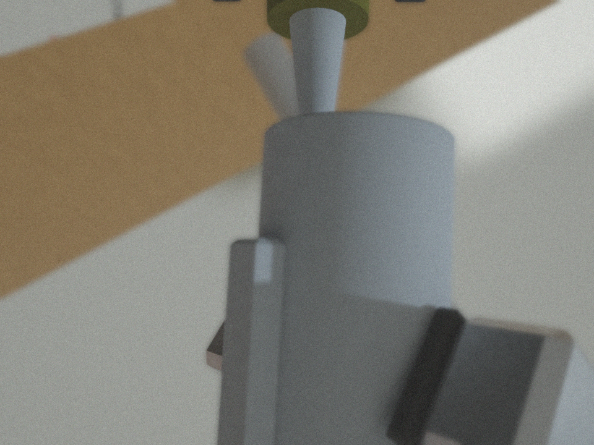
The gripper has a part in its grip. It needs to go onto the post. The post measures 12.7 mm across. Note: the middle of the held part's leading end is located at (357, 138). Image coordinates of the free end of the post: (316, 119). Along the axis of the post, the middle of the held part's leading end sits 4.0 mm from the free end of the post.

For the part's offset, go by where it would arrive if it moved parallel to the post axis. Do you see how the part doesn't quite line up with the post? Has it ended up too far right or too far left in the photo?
It's ended up too far right.

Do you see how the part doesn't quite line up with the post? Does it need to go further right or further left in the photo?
It needs to go further left.

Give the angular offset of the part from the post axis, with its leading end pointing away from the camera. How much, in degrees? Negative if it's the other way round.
+1

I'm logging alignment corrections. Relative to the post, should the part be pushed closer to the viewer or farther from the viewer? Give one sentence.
It should be pushed farther from the viewer.

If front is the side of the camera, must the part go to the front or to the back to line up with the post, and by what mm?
To the back, 7.6 mm.

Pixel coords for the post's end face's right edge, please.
(333, 119)

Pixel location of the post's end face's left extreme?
(298, 119)

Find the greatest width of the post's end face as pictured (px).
34

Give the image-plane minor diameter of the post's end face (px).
9

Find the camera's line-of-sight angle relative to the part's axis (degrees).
76

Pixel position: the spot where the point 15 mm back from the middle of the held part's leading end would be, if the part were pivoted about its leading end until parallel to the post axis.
(356, 299)

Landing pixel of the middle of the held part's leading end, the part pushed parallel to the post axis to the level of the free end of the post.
(358, 97)
